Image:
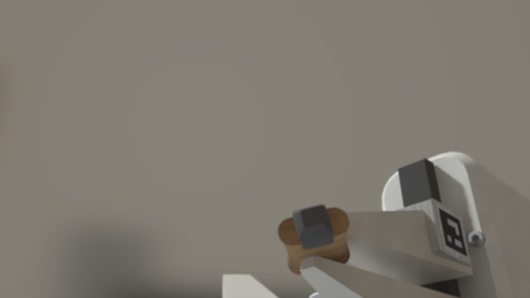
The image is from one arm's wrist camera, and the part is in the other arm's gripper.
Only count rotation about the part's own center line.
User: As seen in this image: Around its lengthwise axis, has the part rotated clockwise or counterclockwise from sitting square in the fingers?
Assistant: Counterclockwise

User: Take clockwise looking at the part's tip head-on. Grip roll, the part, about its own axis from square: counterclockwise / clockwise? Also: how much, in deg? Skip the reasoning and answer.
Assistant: 13° counterclockwise

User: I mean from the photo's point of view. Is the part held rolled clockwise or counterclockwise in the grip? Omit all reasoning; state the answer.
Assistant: Counterclockwise

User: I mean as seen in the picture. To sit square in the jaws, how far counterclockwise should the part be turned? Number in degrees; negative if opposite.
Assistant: -13
